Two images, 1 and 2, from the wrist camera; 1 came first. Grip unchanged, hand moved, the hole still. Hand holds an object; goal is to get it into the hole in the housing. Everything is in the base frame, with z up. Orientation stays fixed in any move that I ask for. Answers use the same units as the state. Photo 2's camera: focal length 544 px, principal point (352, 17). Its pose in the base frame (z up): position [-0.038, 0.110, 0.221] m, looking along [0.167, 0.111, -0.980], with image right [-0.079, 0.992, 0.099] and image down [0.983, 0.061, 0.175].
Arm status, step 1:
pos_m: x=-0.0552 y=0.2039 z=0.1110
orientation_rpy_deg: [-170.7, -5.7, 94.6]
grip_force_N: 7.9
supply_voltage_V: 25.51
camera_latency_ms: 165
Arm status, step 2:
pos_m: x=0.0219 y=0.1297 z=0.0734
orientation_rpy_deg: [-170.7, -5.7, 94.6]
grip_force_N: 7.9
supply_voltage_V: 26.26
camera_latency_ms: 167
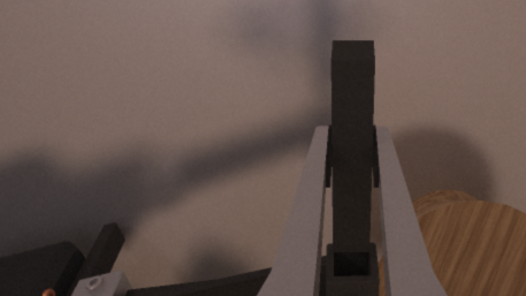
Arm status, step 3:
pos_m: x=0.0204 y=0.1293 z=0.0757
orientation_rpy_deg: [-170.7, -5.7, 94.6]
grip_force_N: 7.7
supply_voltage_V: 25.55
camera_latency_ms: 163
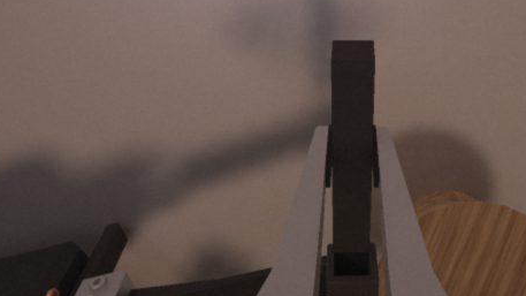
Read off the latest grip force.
7.7 N
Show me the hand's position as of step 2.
x=0.0219 y=0.1297 z=0.0734
